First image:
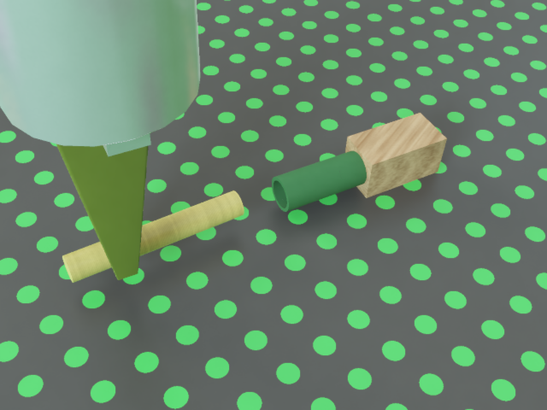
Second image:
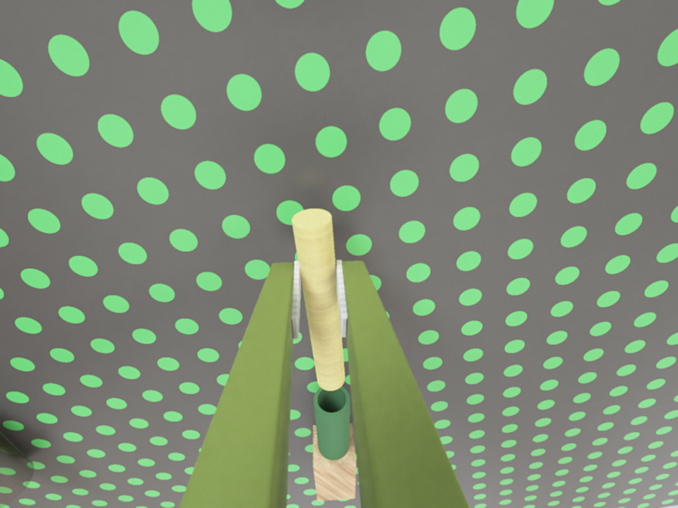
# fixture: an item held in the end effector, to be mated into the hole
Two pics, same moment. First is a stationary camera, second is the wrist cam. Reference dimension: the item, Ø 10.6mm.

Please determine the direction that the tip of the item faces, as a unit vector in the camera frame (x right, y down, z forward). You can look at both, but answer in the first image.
[0.86, -0.34, 0.37]

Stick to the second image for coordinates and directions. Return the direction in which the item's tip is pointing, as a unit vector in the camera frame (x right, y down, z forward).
[0.06, 0.80, 0.59]

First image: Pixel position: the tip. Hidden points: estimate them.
(237, 203)

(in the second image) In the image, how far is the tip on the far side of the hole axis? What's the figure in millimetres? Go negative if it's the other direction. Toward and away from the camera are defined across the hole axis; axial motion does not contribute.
-3

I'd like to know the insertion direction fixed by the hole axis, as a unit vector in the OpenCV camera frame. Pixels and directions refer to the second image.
[0.01, 0.81, 0.59]

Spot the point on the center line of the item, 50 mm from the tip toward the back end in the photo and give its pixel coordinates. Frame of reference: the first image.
(121, 248)

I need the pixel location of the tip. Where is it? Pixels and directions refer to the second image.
(331, 378)

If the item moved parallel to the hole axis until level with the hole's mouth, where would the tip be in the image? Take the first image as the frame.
(280, 188)

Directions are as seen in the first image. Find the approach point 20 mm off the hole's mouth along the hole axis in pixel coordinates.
(236, 209)

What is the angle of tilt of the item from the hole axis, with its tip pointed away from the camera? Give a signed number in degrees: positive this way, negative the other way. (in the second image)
0

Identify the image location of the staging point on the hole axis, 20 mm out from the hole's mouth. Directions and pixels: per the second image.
(330, 369)

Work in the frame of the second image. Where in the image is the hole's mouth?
(331, 399)

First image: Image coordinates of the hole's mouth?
(280, 194)

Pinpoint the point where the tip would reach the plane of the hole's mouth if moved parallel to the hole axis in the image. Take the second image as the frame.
(332, 406)

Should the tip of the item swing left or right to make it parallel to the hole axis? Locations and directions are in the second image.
Left

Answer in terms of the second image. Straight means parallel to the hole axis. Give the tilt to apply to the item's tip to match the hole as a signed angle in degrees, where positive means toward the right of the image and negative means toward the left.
-3°

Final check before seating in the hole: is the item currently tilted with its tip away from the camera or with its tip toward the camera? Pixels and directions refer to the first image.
It is tilted with its tip 2° away from the camera.
